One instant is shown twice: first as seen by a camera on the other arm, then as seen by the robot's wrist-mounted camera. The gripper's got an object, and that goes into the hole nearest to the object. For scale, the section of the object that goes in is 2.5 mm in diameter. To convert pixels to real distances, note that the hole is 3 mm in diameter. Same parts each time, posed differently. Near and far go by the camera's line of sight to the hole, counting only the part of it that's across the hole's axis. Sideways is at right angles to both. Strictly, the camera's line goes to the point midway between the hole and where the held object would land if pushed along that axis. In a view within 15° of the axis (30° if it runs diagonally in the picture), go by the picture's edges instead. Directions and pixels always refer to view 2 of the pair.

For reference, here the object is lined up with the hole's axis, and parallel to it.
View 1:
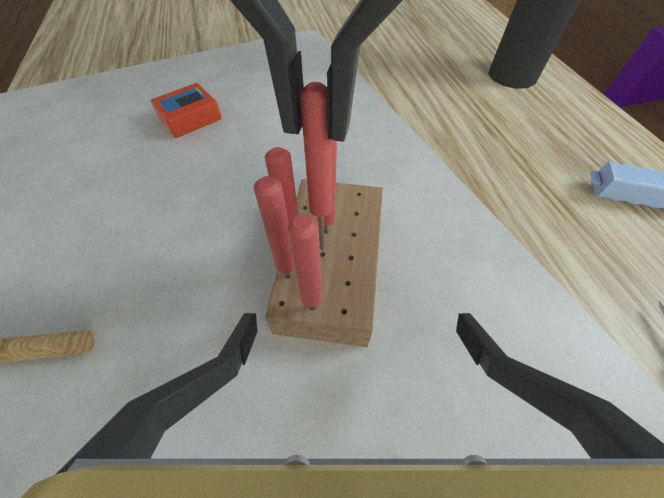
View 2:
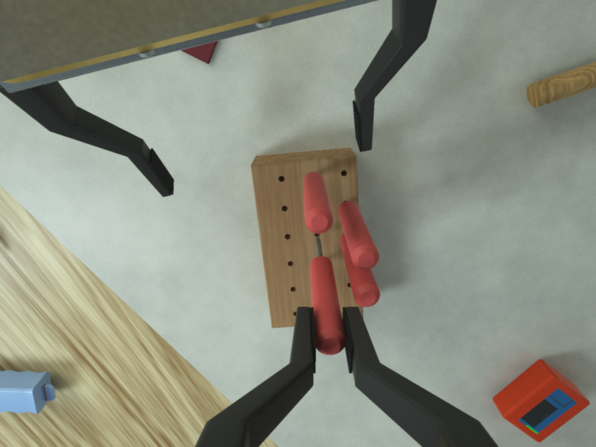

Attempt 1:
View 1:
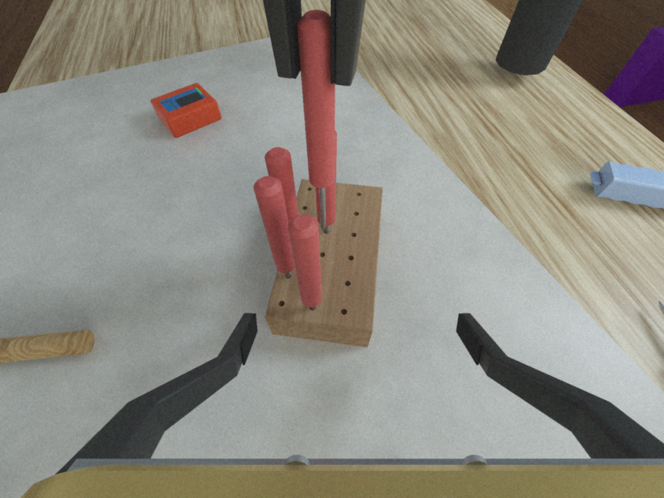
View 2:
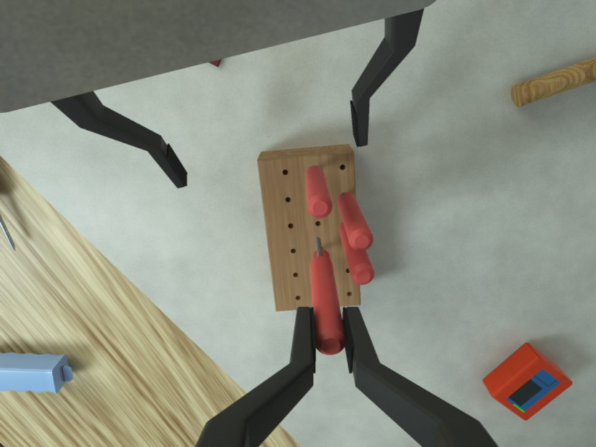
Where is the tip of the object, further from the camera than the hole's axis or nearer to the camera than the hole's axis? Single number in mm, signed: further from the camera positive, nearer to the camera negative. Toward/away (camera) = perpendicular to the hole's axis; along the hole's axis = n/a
-1.2
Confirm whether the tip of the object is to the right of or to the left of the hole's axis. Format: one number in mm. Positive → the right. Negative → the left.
-1.1
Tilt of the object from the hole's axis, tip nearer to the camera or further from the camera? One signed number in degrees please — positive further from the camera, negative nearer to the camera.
0
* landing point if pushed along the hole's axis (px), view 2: (315, 221)
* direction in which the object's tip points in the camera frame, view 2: [0.00, -0.34, 0.94]

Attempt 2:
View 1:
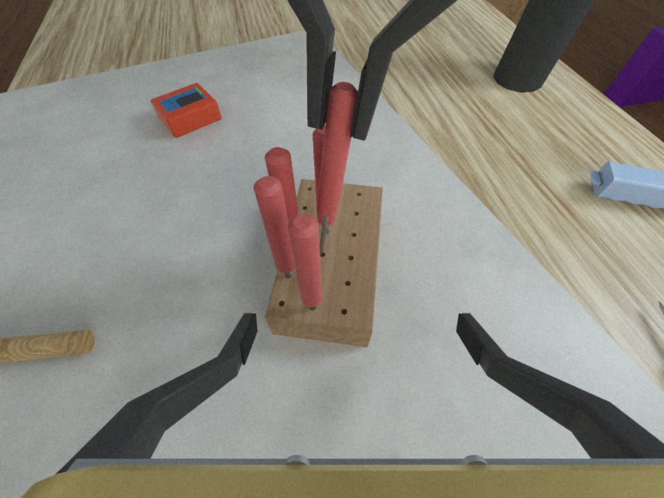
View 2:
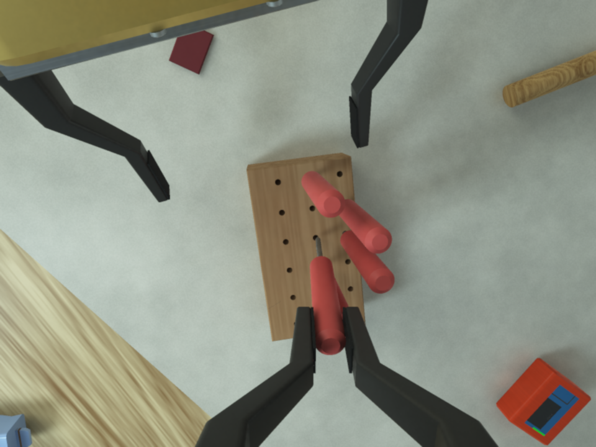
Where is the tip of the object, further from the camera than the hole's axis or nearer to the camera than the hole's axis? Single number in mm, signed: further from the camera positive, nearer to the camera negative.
-0.3
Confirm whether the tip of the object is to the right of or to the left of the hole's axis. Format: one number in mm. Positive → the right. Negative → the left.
1.1
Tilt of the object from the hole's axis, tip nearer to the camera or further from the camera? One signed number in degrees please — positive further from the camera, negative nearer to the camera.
-3
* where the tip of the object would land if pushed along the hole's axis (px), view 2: (317, 236)
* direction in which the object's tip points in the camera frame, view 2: [0.00, -0.34, 0.94]

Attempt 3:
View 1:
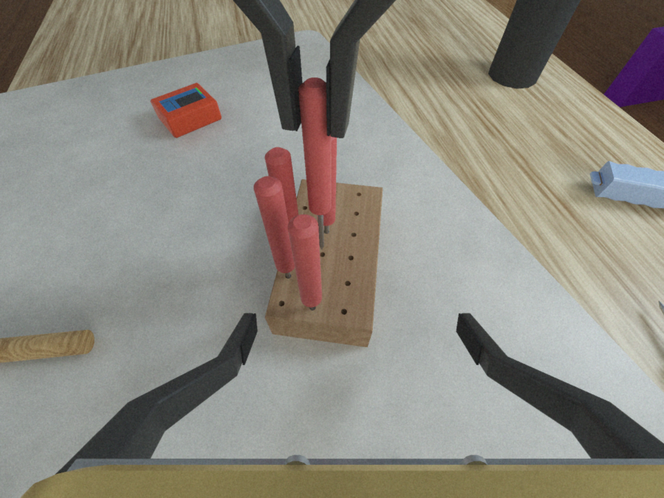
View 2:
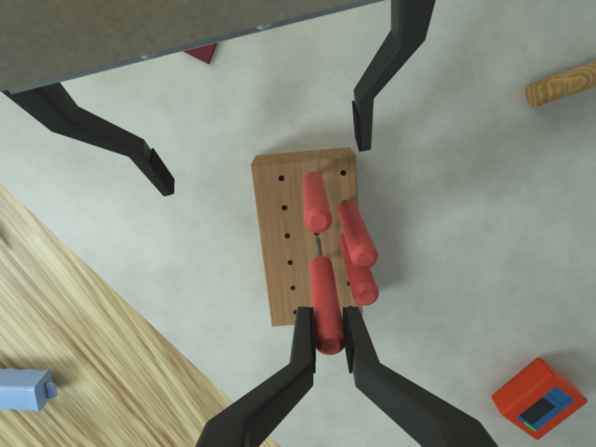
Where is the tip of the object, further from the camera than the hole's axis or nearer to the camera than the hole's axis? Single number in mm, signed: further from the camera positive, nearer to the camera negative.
-0.1
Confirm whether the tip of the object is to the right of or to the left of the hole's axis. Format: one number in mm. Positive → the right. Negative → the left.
0.1
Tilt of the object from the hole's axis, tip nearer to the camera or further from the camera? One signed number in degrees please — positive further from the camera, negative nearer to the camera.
0
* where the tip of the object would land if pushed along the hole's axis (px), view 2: (317, 233)
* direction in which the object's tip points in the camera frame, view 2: [0.00, -0.34, 0.94]
